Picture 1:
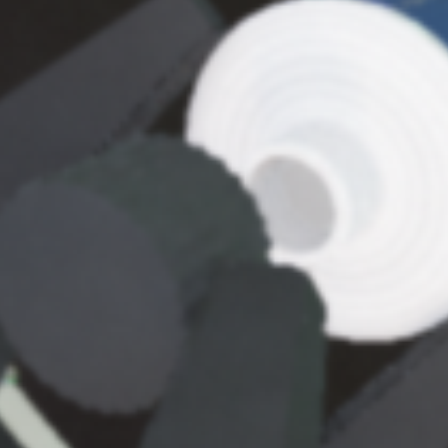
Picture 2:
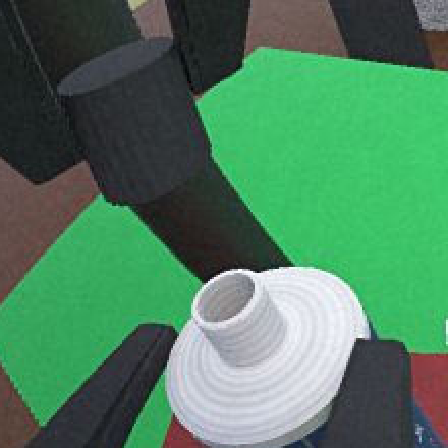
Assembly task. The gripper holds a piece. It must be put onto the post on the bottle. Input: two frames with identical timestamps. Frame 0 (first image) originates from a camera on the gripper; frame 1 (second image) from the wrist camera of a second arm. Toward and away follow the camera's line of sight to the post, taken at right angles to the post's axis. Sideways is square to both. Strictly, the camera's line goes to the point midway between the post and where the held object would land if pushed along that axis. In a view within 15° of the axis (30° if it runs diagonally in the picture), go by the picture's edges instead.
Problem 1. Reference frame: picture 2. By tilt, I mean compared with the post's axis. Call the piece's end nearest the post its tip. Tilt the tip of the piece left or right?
Right
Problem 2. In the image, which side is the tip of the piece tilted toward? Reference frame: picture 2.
Left
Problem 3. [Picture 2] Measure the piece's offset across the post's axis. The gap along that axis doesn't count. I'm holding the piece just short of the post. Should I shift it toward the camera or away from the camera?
I should shift it toward the camera.
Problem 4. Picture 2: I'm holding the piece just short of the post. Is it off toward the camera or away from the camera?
It's off away from the camera.
